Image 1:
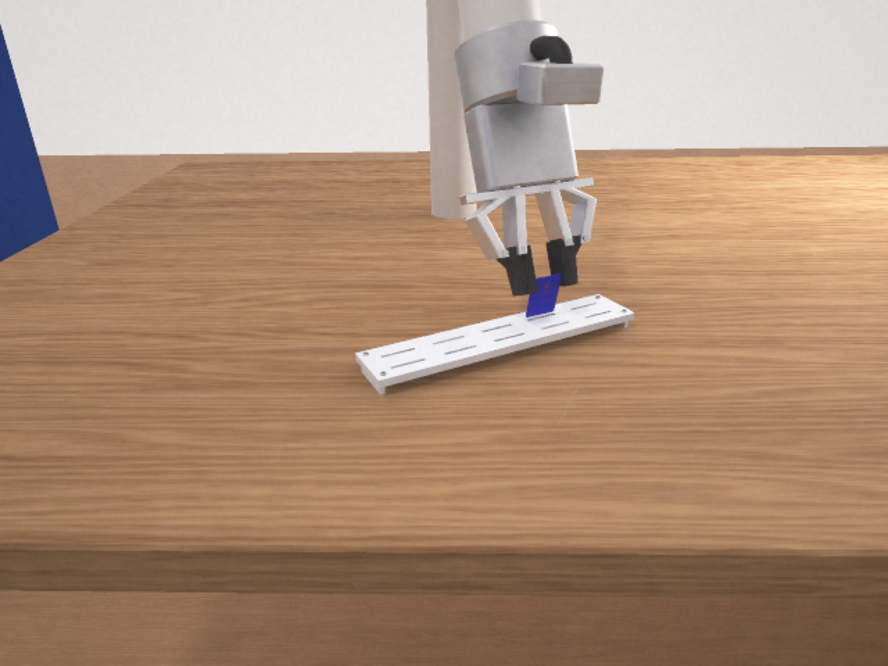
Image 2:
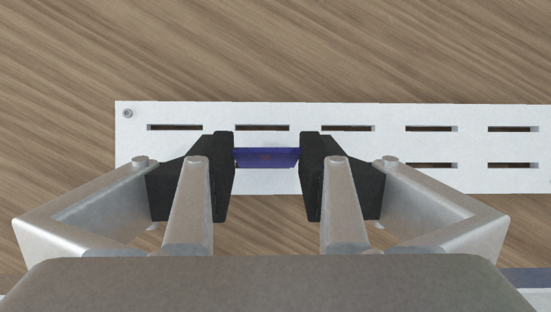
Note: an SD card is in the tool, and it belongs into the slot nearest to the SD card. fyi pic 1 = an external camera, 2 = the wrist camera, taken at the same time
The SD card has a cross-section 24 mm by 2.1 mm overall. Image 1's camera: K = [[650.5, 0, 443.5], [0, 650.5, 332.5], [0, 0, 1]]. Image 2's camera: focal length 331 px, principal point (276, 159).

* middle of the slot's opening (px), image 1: (541, 316)
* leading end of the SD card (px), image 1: (539, 314)
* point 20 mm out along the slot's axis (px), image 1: (542, 291)
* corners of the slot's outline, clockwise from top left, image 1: (526, 319), (554, 312), (556, 314), (528, 320)
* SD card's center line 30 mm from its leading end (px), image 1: (547, 279)
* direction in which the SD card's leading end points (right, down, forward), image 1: [-0.09, 0.81, 0.58]
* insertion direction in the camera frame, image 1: [0.02, 0.90, 0.44]
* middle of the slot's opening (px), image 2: (262, 165)
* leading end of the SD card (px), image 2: (266, 165)
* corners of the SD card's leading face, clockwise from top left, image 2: (239, 163), (294, 163), (294, 167), (239, 167)
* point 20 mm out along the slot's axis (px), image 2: (262, 166)
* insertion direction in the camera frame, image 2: [-0.05, -0.01, 1.00]
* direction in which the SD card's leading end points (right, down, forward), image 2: [-0.03, 0.18, 0.98]
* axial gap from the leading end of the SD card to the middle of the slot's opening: 3 mm
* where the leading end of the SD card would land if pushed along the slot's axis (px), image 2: (266, 165)
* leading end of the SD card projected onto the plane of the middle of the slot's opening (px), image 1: (539, 317)
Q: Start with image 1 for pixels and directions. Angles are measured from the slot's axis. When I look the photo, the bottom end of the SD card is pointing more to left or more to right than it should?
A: left
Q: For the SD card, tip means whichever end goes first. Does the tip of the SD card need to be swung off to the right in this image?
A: Yes.
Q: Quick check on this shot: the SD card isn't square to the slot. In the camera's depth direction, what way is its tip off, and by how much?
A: Away from the camera, 8.4°
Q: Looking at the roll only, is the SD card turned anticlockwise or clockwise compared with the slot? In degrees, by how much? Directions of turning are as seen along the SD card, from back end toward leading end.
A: 0.0°
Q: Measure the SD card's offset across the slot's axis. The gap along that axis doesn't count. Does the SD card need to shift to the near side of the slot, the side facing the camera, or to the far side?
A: far
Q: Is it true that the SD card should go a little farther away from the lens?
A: Yes
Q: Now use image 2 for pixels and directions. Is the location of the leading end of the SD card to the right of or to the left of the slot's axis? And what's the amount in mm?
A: right, 2 mm
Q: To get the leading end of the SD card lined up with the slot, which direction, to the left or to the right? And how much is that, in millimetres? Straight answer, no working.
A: left, 2 mm
